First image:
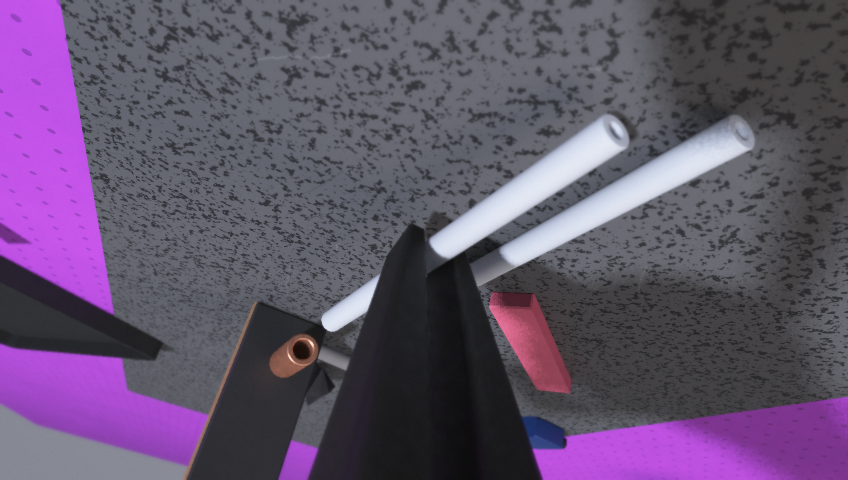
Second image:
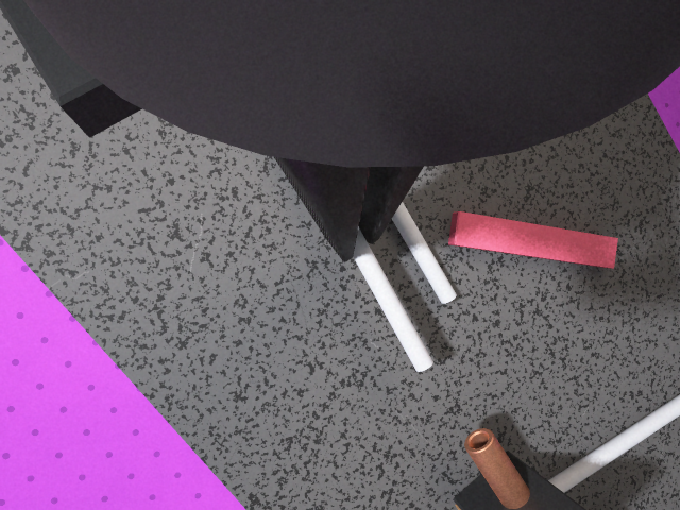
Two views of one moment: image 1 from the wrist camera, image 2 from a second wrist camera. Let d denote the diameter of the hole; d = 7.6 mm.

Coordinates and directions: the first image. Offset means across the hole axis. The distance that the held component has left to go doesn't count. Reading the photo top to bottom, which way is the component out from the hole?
Toward the top
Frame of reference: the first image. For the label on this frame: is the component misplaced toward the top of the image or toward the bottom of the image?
Top
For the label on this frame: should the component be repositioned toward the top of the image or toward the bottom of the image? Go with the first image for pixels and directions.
Bottom
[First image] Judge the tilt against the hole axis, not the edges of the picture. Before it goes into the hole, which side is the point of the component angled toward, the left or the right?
It's angled toward the left.
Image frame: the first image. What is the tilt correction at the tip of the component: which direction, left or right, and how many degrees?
Right, 7°
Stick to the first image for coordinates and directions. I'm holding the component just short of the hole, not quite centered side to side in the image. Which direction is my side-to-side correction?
Rightward.
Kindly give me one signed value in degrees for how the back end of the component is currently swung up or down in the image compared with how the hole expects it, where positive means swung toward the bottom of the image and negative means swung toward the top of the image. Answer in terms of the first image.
-4°
